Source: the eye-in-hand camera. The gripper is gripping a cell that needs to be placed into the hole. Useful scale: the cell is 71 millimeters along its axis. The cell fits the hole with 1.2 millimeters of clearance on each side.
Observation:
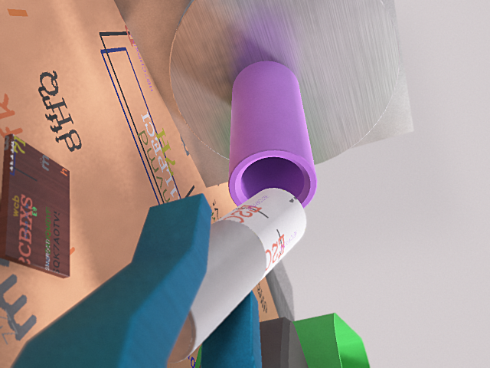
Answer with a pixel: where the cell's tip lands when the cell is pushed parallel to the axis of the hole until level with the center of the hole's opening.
(274, 188)
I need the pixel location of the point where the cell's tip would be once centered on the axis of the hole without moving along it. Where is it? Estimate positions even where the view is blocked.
(274, 215)
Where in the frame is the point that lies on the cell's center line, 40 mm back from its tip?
(220, 264)
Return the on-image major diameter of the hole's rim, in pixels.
64 px
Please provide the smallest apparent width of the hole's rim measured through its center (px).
50 px
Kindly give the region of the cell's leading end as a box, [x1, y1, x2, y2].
[249, 187, 306, 246]
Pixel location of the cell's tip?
(277, 217)
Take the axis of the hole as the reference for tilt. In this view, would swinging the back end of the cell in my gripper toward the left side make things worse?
Yes
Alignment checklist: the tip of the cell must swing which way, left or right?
left
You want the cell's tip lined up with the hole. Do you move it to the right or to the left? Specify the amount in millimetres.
left, 1 mm
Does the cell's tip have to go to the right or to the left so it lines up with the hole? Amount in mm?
left, 1 mm
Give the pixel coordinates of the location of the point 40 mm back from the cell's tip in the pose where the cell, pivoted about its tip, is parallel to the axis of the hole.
(284, 314)
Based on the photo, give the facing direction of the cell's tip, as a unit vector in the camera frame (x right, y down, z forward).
[0.43, -0.26, 0.86]
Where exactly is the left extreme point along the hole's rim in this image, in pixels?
(240, 189)
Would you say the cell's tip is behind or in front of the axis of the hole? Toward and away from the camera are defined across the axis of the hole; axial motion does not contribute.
behind
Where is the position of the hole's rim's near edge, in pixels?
(270, 160)
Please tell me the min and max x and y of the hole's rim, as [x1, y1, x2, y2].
[240, 160, 304, 211]
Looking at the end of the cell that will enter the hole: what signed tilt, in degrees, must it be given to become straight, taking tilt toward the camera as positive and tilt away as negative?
23°
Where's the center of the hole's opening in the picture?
(272, 186)
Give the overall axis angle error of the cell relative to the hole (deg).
33 deg
